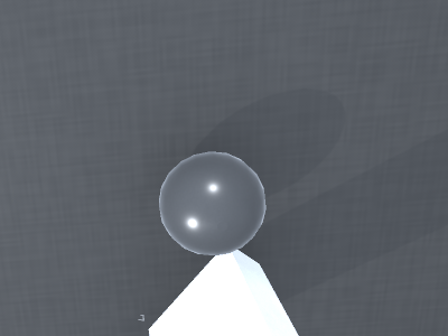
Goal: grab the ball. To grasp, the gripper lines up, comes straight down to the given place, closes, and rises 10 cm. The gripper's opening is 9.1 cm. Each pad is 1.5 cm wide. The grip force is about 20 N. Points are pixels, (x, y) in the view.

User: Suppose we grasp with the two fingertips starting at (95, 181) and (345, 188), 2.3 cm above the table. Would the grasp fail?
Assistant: No
